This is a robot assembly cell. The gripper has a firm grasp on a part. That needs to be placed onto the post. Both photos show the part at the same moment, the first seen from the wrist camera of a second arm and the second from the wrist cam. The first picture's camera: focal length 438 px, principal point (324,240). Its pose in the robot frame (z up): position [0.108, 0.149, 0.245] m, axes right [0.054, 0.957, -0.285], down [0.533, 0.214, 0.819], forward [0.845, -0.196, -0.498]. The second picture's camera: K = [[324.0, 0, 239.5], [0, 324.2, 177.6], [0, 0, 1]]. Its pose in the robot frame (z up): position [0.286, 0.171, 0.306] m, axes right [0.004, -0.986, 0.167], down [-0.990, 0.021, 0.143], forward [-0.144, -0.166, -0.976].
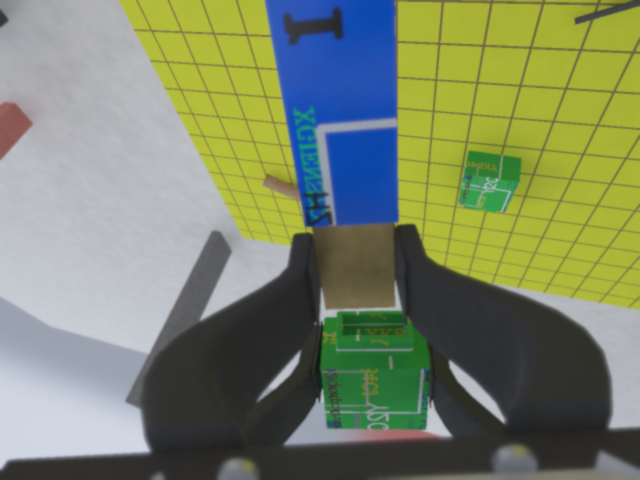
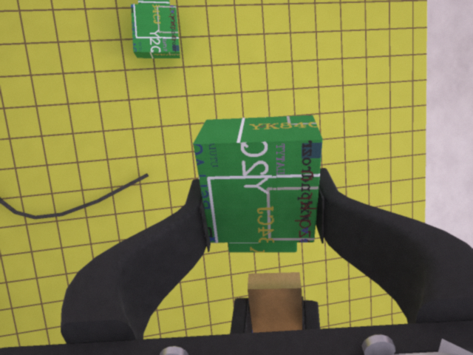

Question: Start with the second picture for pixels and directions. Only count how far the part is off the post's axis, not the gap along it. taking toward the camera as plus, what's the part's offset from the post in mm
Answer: -4 mm
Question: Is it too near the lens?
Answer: No
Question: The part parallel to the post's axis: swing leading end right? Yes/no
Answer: yes
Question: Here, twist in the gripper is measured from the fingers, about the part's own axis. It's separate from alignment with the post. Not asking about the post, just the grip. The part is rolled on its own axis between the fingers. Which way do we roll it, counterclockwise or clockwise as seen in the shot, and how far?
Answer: Counterclockwise, 4°
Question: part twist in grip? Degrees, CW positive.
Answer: +4°
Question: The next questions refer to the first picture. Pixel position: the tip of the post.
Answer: (360,298)
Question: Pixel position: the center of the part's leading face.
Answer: (373,324)
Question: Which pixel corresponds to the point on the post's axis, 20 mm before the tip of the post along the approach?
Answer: (364,341)
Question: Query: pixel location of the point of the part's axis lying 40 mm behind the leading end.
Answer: (374,393)
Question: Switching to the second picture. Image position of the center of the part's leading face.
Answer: (262,241)
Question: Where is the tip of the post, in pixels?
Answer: (274,280)
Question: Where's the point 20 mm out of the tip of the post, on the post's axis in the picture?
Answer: (270,239)
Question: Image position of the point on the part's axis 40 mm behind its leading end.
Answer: (258,143)
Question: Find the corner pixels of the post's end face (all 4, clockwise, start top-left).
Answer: (248,273), (299,272), (301,288), (247,289)
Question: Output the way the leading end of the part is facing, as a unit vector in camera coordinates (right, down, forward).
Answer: [0.07, 0.88, 0.46]
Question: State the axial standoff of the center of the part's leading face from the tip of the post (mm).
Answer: 16 mm
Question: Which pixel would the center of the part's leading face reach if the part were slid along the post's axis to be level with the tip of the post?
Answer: (265,273)
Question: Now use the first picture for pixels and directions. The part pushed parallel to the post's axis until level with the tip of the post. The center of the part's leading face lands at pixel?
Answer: (371,289)
